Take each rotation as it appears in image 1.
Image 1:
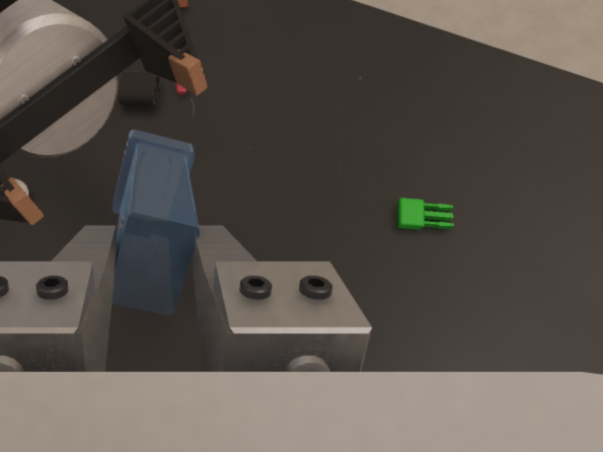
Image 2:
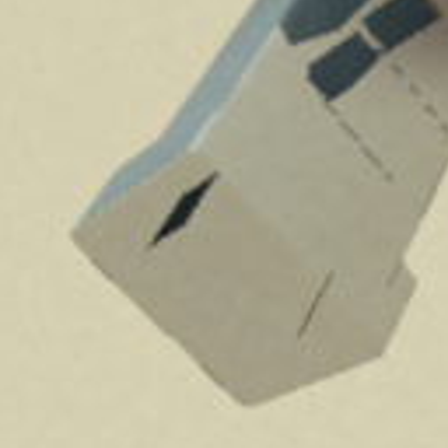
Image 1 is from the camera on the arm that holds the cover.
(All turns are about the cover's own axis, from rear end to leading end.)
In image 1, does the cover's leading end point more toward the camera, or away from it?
away

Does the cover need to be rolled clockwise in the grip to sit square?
no
